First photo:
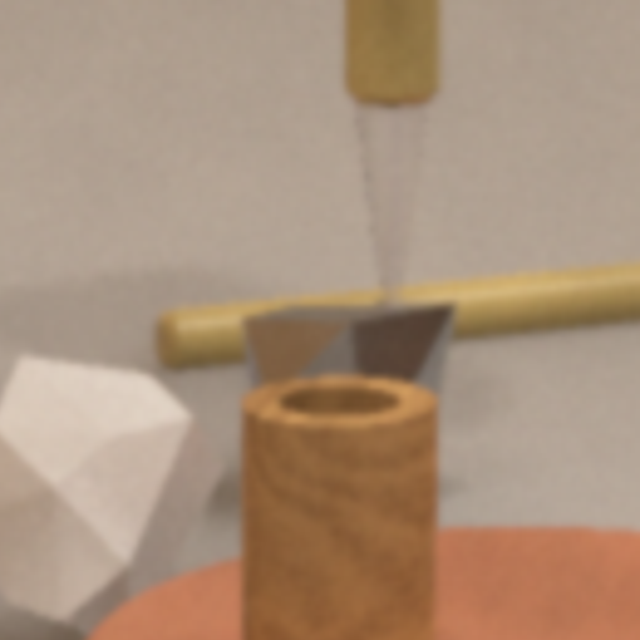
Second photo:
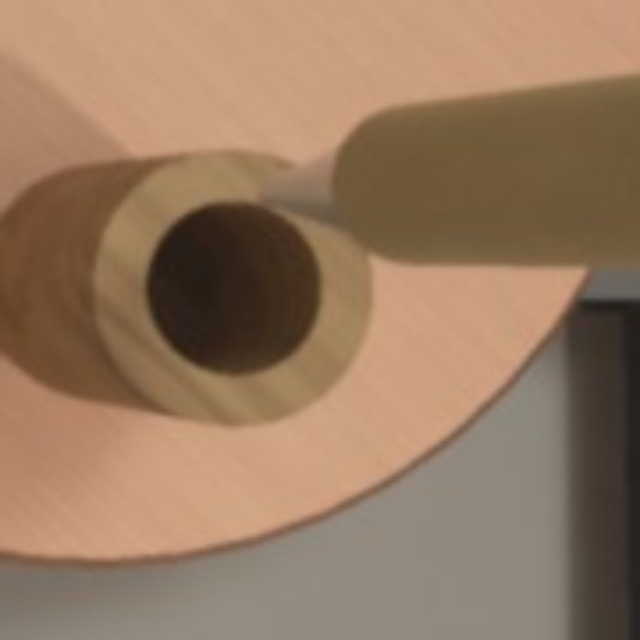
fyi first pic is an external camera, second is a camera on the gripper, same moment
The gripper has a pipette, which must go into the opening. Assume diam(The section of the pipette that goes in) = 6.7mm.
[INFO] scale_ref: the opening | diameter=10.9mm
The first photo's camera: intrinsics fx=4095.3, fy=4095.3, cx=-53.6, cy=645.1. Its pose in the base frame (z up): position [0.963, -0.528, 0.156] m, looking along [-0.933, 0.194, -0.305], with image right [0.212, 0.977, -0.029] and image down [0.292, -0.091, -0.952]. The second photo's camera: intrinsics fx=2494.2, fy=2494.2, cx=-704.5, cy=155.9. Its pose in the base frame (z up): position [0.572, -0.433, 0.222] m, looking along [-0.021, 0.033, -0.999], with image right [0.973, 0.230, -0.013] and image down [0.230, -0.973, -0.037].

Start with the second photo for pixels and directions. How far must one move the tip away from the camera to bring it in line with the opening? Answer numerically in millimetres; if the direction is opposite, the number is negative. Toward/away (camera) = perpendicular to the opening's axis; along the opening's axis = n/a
0.5

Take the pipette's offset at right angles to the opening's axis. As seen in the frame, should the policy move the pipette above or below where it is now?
Below

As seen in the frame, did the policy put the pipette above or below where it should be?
Above

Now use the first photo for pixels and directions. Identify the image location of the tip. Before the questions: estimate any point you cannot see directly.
[391, 312]

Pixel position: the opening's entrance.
[339, 401]

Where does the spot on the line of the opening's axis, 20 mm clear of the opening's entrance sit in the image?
[339, 176]

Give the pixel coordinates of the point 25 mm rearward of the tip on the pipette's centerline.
[392, 29]

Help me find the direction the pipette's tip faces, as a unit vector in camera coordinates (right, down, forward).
[0.03, 0.95, 0.30]

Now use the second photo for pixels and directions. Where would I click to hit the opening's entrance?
[233, 288]

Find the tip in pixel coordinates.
[266, 193]

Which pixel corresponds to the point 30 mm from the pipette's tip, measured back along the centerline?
[506, 179]

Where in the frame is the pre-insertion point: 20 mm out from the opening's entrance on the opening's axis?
[368, 293]

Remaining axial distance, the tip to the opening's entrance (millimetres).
7.2 mm

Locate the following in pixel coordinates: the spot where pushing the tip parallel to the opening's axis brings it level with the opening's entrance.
[223, 196]

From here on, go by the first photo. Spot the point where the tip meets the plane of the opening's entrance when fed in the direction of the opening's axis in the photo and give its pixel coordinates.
[391, 391]
